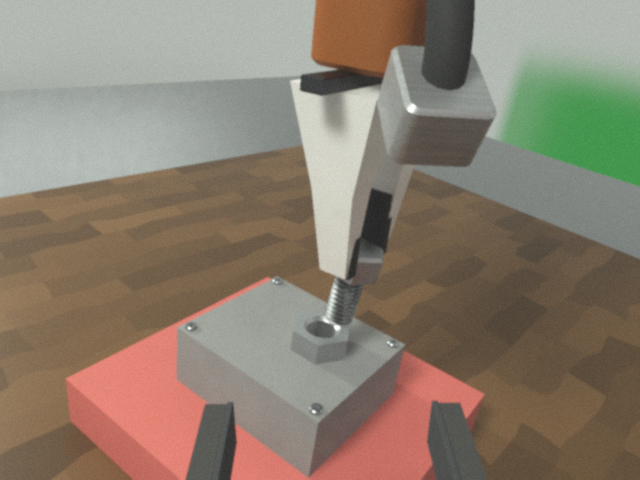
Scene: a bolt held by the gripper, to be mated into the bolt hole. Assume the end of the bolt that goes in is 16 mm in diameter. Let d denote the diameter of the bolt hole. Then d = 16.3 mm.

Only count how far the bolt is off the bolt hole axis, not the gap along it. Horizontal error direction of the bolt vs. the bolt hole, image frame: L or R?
R
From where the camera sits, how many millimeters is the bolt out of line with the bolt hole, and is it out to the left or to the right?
7 mm, to the right
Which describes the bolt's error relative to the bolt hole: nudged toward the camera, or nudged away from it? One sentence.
It's nudged toward the camera.
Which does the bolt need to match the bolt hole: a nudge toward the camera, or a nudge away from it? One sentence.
It needs a nudge away from the camera.
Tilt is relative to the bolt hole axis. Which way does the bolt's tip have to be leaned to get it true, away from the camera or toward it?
Away
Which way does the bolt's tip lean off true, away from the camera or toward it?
Toward
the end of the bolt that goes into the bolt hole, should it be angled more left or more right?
right
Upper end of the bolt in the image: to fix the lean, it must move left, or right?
left
